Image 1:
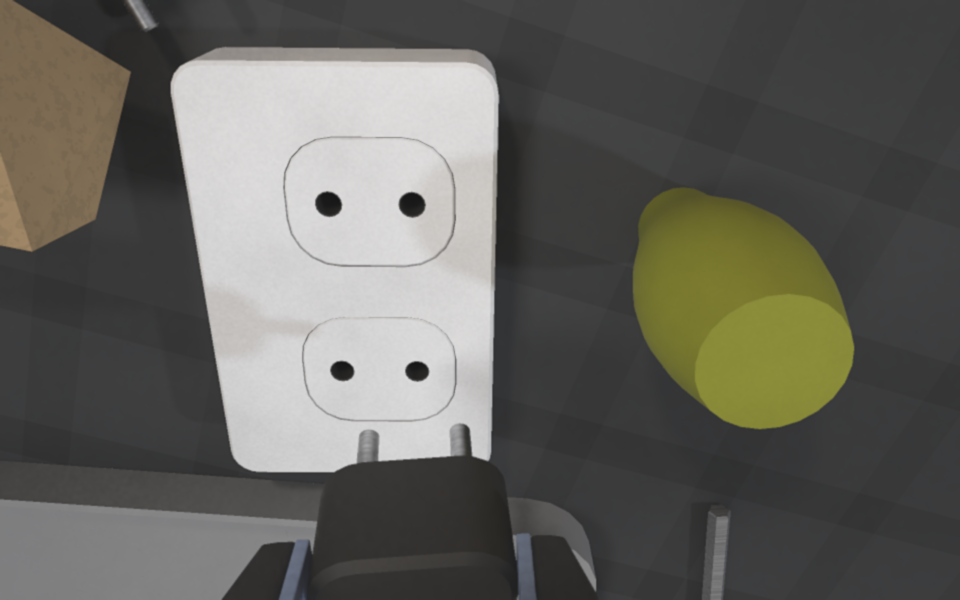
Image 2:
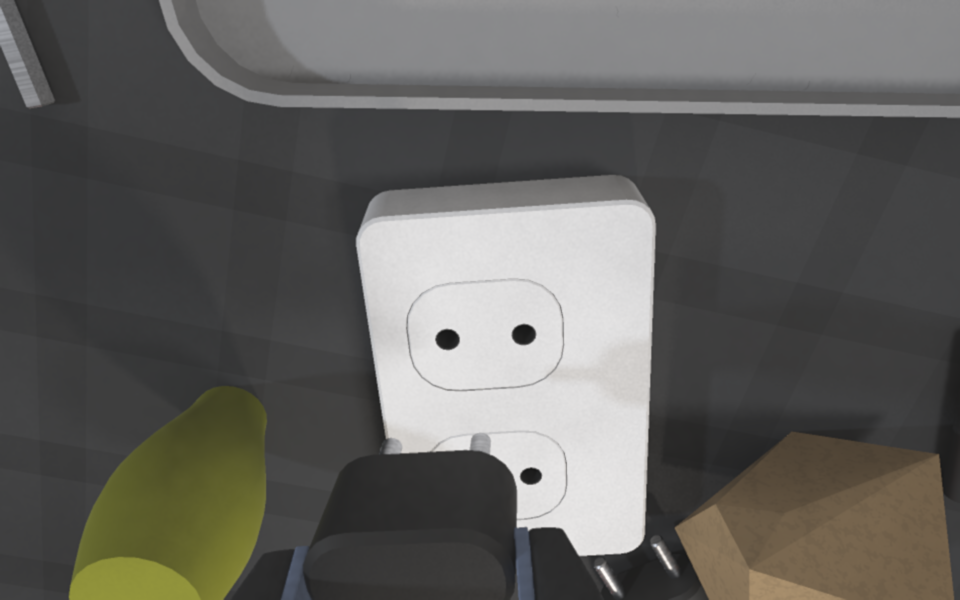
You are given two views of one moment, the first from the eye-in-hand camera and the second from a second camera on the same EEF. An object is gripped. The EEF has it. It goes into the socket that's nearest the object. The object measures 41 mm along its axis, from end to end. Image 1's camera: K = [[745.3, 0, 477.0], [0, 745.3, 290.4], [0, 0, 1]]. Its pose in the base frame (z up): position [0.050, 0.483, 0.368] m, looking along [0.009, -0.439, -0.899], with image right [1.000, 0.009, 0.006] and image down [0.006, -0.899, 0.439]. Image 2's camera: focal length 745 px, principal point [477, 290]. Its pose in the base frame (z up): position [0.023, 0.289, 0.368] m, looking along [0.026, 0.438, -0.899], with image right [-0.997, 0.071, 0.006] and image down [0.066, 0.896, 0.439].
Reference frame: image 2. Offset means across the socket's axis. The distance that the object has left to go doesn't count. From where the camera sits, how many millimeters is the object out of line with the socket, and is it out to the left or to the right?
10.7 mm, to the left
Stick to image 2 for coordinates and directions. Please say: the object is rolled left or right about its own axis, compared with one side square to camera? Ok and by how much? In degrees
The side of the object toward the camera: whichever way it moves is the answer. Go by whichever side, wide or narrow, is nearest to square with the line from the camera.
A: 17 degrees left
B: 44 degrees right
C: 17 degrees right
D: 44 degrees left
A
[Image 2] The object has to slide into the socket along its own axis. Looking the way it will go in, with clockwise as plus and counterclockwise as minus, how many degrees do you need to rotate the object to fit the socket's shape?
+2°
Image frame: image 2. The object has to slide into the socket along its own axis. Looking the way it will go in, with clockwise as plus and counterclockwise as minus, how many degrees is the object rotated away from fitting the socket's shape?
-2°
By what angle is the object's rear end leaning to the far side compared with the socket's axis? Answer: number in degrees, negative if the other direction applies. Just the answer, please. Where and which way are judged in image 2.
-4
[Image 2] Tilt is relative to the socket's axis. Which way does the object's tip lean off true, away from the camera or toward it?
Away
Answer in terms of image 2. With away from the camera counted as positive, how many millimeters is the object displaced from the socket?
7.0 mm
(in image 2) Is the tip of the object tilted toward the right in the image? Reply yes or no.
yes
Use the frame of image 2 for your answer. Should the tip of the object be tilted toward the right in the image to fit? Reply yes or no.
no
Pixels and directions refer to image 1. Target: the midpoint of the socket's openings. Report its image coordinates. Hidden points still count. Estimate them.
[379, 371]
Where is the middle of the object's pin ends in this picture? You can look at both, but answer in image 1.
[414, 432]
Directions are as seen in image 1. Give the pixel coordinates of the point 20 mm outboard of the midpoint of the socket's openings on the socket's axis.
[370, 417]
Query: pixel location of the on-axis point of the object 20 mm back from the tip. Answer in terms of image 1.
[414, 504]
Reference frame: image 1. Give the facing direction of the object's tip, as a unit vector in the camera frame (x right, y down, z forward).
[-0.07, -0.51, 0.86]
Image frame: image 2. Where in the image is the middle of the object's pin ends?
[436, 442]
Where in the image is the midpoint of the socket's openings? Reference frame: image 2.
[485, 337]
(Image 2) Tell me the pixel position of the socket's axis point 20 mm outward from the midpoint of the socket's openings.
[487, 381]
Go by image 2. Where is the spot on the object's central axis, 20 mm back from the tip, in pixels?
[424, 502]
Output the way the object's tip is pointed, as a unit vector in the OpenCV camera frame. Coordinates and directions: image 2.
[0.07, -0.37, 0.93]
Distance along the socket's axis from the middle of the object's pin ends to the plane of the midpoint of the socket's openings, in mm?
33.4 mm
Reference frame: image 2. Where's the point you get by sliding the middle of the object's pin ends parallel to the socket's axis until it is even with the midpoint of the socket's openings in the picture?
[442, 360]
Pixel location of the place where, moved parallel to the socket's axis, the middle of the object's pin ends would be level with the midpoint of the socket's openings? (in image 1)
[423, 351]
